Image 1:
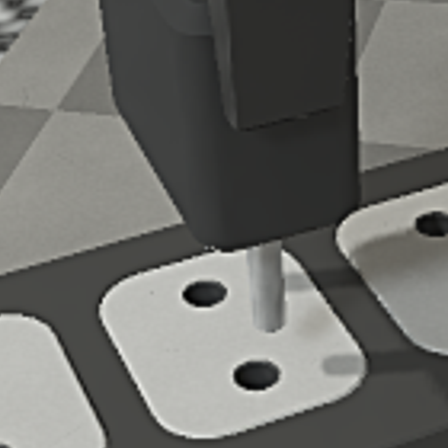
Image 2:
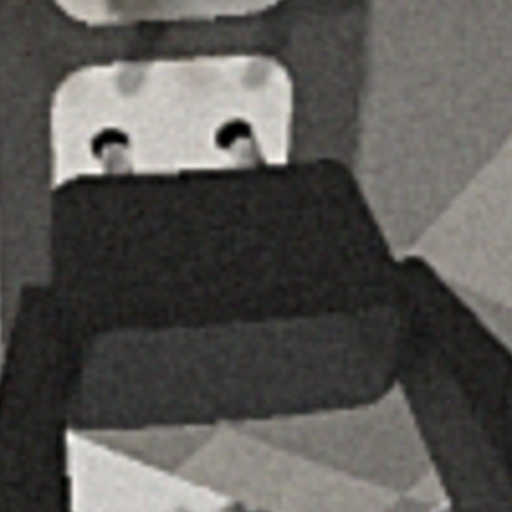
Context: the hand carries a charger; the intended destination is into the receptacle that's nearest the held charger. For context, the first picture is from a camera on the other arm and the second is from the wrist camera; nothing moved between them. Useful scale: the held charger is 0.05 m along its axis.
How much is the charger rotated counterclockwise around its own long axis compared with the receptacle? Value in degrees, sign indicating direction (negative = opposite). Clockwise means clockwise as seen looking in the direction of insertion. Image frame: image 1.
-2
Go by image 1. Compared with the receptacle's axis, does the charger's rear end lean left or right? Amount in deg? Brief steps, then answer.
Tip at [244, 282]
20 mm back along its center line: [232, 153]
If it were straight, that would be at [232, 153]
The difference has a component of 0.0 px right
At about 8.17 px/mm, that's 0.0 / 8.17 = 0.0 mm
Its rear end leans asin(0.0 / 20) = 0° that way
Final answer: 0°
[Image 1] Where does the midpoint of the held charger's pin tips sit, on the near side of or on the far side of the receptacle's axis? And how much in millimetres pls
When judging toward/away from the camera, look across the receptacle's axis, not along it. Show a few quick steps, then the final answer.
Image 1: tip at [244, 282], receptacle at [230, 332]
Image 2: tip at [180, 151], receptacle at [172, 140]
Let g be the gap along the axis, d the offset away from image 1's camera, and s the offset to the right in image 1
s ≈ 2.5 mm
In image 1 it looks 6.4 mm out along the axis: 0.77 g + 0.64 d = 6.4
In image 2 it looks 1.9 mm out along the axis: 0.53 g - 0.44 d - 0.72 s = 1.9
Solving: g = 7.6 mm, d = 0.8 mm
Final answer: 0.8 mm to the far side
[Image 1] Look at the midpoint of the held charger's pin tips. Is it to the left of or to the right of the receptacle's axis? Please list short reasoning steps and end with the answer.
Tip at [244, 282], receptacle at [230, 332]
Gap along the axis ≈ 7.6 mm
Pushed straight in, it lands at [248, 327]
Its miss has a component of 18.6 px right
Scale that way ≈ 7.49 px/mm
Offset = 18.6 / 7.49 = 2.5 mm
Final answer: Right
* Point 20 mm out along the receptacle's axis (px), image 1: [217, 210]
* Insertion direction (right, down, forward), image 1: [0.04, 0.75, 0.66]
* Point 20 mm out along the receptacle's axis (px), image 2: [191, 211]
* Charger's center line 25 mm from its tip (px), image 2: [206, 248]
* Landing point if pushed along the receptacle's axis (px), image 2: [173, 126]
